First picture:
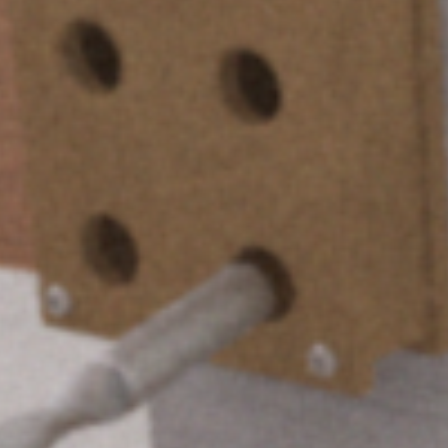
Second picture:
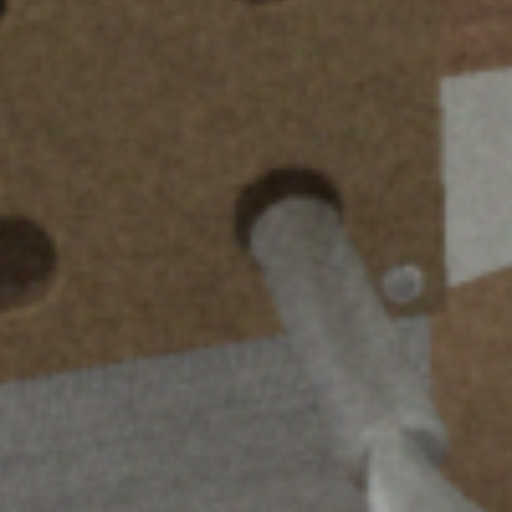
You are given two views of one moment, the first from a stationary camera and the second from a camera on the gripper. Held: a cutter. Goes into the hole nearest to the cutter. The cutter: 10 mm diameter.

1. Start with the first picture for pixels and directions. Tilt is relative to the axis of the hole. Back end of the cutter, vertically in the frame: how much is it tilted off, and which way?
7°, down
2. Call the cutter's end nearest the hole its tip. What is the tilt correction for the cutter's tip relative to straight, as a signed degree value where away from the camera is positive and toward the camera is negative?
-4°
